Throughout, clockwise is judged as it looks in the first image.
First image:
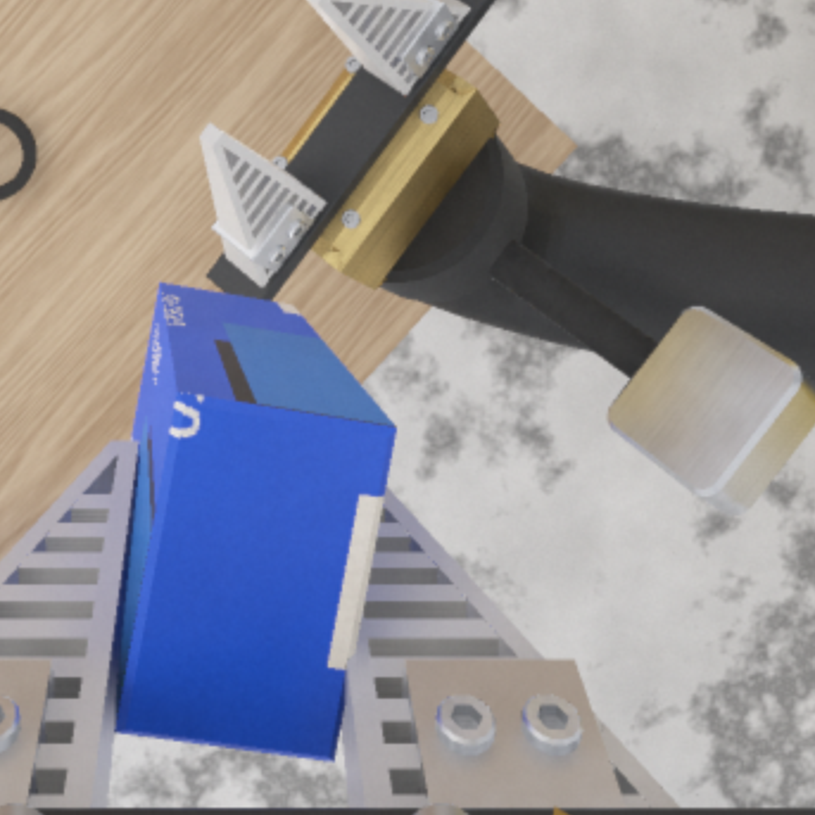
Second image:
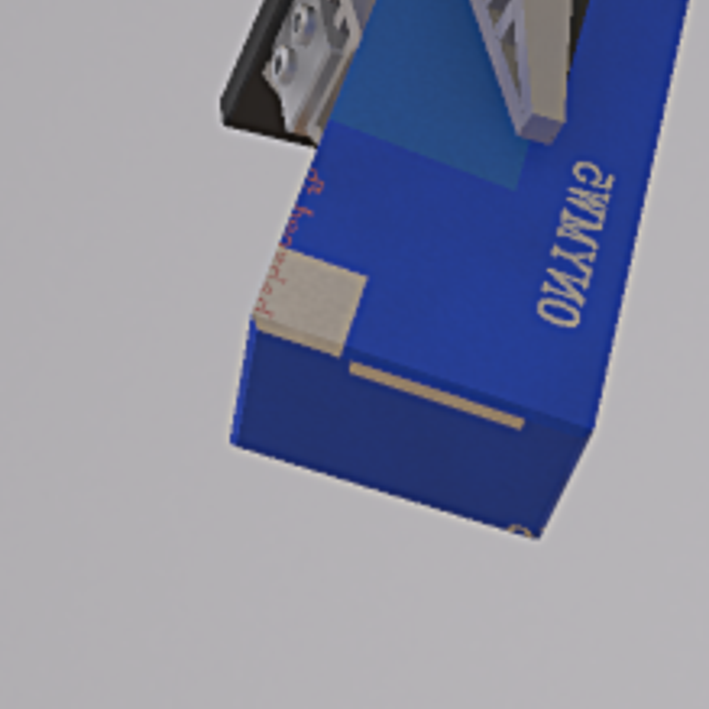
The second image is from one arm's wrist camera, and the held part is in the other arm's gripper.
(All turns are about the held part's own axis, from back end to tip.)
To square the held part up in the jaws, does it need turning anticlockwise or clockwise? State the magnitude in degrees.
anticlockwise, 10 deg
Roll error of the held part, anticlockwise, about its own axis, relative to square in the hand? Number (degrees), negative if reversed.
-10
